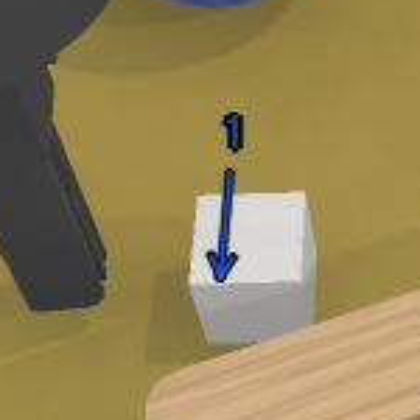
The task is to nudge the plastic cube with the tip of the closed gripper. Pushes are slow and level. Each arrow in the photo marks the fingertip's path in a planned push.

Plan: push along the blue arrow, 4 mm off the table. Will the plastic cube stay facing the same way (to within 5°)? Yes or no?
No
